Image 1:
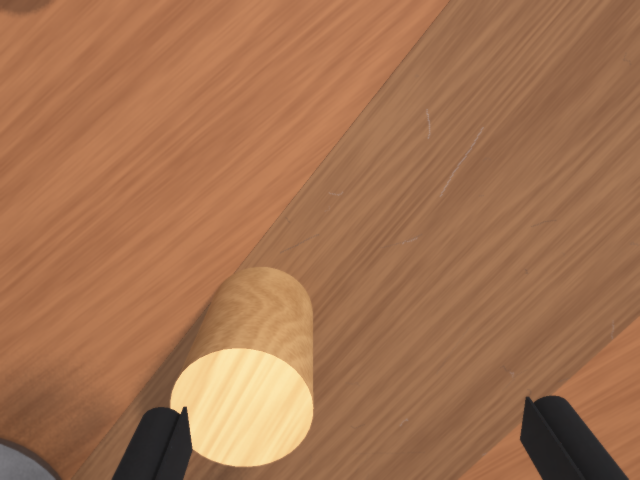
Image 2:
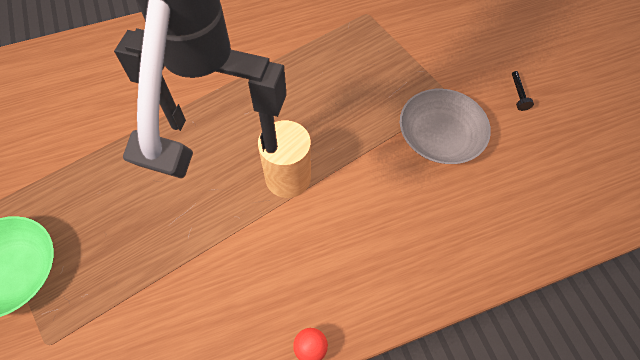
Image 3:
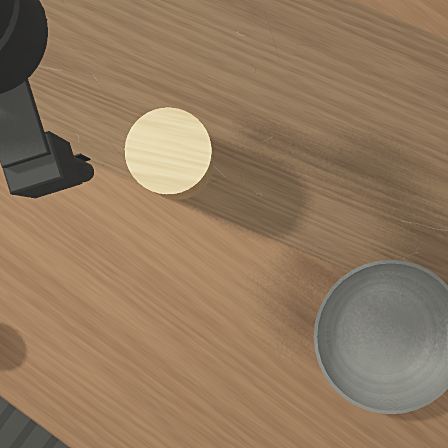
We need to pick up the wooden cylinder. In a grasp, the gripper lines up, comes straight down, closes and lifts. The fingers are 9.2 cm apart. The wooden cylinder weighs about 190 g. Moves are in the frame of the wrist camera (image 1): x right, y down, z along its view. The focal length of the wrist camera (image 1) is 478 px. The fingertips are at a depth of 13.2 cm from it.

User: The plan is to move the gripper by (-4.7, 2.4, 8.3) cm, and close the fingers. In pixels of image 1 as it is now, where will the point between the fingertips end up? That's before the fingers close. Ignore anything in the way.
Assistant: (238, 406)

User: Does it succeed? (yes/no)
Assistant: no

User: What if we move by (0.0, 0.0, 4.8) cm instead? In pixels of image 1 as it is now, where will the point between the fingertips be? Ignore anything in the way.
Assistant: (346, 374)

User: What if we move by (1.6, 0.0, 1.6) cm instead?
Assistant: (405, 403)

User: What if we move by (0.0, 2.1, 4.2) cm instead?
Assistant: (347, 437)

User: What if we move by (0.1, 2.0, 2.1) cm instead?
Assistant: (354, 461)

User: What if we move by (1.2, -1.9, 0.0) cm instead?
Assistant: (400, 356)

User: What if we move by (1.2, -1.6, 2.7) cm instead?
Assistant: (387, 344)

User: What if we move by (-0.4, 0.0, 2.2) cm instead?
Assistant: (338, 396)
